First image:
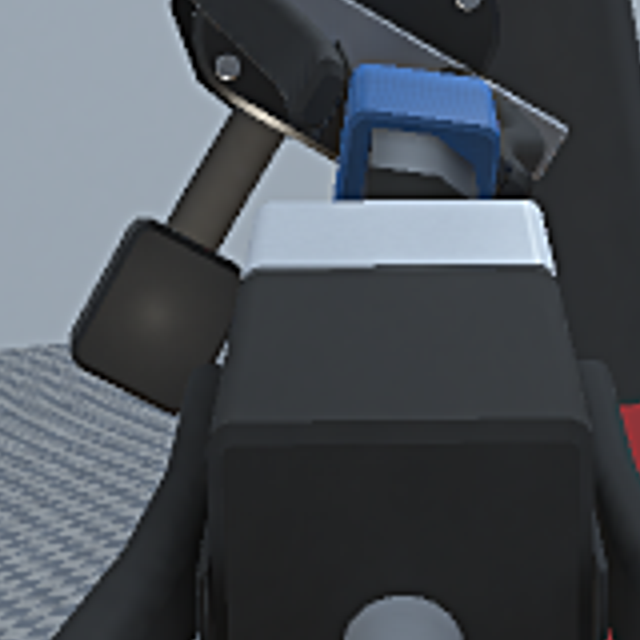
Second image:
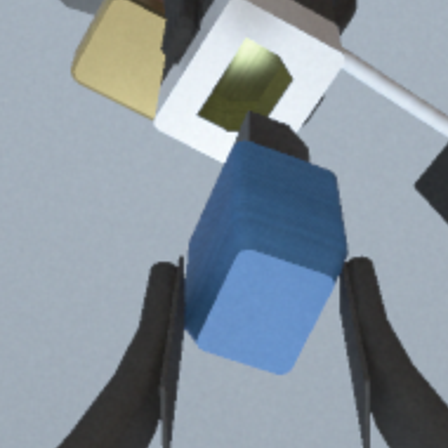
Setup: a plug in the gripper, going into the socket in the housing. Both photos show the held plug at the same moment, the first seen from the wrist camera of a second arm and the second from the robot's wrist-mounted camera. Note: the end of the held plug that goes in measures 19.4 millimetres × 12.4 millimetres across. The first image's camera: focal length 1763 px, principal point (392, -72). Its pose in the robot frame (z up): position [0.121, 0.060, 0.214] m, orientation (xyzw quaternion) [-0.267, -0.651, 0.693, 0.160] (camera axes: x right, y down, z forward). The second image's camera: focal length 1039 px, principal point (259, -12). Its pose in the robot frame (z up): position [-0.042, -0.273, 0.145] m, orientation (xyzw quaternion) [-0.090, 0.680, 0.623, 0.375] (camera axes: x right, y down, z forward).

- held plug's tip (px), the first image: (414, 257)
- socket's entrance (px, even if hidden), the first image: (399, 370)
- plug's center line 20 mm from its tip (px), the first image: (411, 193)
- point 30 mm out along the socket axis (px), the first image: (397, 247)
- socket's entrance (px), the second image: (248, 91)
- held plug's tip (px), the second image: (260, 167)
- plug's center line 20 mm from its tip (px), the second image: (262, 232)
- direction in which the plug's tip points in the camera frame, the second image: [-0.01, -0.35, 0.94]
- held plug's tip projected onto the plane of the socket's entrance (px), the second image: (258, 92)
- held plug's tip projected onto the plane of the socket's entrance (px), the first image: (418, 380)

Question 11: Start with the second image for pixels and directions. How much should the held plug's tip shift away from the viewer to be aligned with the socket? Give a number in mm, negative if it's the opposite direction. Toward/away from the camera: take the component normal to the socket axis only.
-0.1

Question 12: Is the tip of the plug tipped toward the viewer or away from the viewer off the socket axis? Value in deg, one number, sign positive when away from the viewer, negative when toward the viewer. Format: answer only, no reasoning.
0.0

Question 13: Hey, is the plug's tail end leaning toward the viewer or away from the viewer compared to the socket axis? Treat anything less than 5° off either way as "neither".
neither

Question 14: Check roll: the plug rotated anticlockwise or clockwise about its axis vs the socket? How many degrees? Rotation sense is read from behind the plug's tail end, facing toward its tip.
anticlockwise, 8.9°
